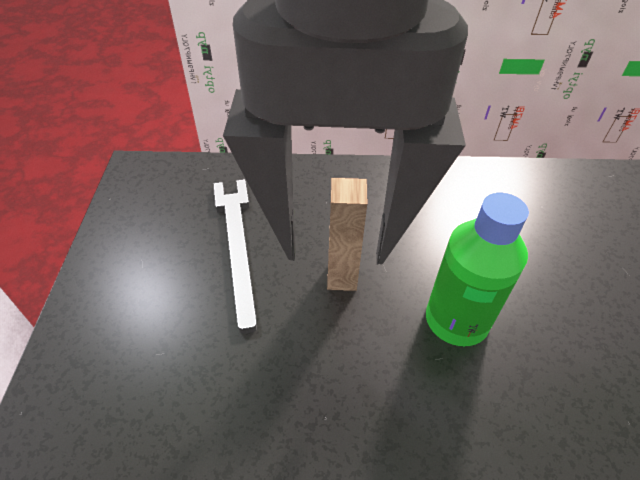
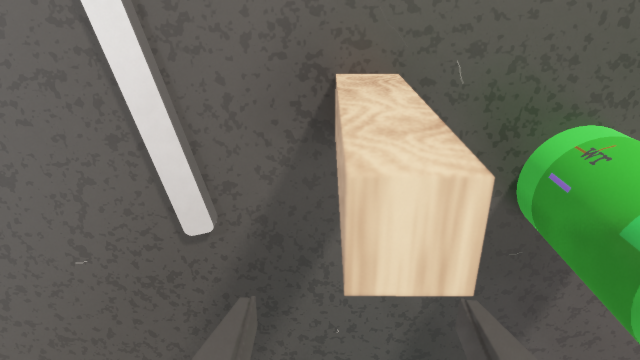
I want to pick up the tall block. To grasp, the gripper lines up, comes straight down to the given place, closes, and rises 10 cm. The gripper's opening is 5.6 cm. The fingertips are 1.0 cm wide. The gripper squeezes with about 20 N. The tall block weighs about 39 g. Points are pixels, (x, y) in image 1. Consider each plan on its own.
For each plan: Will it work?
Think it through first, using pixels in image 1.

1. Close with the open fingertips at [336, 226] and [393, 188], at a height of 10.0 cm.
Way in: clear.
The fingers overlap it by 0.4 cm from their tips.
They only catch its edge, so the first finger pushes it aside.
Answer: No

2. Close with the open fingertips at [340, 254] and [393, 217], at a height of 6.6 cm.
Way in: clear.
The fingers overlap it by 3.8 cm from their tips.
They meet a corner or a slope.
That's too steep for friction to hold.
Answer: No

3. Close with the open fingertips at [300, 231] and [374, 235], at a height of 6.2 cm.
Way in: clear.
The fingers overlap it by 4.2 cm from their tips.
Width at the pads: 2.7 cm
Once gripped, the pads press on it head-on.
Weight: about 39 g
Center of mass: [345, 238], 0.3 cm horizontally from the middle of where it's gripped
The pads can hold that.
Answer: Yes

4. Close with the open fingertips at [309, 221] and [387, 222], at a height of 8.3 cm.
Way in: clear.
The fingers overlap it by 2.1 cm from their tips.
Width at the pads: 2.4 cm
Once gripped, the pads press on it head-on.
Weight: about 39 g
Center of mass: [345, 238], 1.1 cm horizontally from the middle of where it's gripped
The pads can hold that.
Answer: Yes

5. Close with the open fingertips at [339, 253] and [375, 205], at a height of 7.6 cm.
Way in: clear.
The fingers overlap it by 2.7 cm from their tips.
They meet a corner or a slope.
That's too steep for friction to hold.
Answer: No

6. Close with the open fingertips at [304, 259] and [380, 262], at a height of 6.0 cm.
Way in: clear.
Between the pads: nothing. They close 1.0 cm to the side of it.
Answer: No
